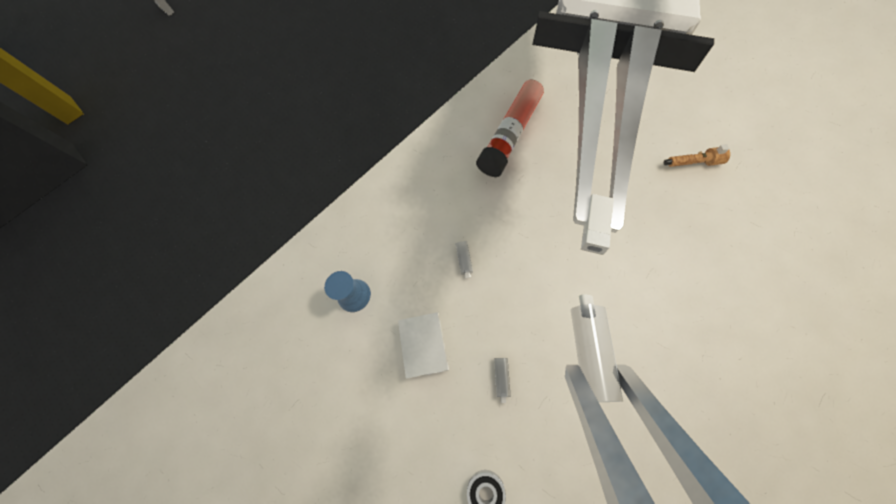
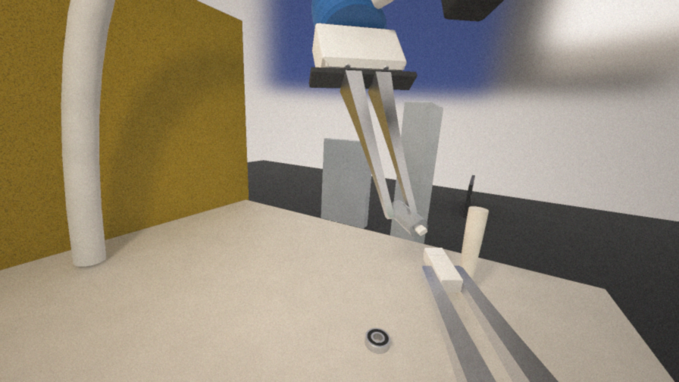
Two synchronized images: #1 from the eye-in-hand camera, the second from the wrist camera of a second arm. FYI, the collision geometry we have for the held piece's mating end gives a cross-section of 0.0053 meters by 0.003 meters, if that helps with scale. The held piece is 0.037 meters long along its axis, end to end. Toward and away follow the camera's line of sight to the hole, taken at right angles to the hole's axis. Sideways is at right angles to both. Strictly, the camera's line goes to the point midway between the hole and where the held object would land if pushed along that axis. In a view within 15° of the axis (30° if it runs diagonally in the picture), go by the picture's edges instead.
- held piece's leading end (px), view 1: (585,295)
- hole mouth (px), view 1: (594,248)
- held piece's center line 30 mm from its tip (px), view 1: (599,380)
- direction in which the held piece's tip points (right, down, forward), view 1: [0.01, -0.90, 0.43]
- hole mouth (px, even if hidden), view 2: (432,253)
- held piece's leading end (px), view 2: (423,232)
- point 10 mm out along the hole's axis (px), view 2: (426,243)
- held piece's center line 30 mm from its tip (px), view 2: (399,211)
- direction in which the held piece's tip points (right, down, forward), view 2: [0.26, 0.34, -0.90]
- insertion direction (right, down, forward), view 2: [0.00, 0.36, -0.93]
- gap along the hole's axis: 21.1 mm
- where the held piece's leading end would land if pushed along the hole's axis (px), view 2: (435,253)
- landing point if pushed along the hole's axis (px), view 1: (591,247)
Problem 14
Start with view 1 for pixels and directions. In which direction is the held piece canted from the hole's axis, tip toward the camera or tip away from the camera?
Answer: toward
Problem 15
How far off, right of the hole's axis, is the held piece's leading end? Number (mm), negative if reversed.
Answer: -1.3
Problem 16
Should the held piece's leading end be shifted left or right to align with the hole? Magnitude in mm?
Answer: right, 1.3 mm
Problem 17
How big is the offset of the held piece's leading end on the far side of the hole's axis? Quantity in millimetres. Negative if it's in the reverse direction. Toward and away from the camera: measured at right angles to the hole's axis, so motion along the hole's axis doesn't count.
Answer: -0.8
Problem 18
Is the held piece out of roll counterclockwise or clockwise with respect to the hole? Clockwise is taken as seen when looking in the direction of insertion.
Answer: clockwise
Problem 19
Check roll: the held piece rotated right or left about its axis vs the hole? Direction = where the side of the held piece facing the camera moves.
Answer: right
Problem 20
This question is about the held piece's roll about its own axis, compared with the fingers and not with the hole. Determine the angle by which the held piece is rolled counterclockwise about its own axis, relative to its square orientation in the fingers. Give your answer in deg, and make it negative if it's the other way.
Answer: -27
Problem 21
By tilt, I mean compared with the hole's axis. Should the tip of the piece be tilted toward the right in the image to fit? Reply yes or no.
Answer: yes
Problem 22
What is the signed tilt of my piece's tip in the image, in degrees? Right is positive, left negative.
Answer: -15°
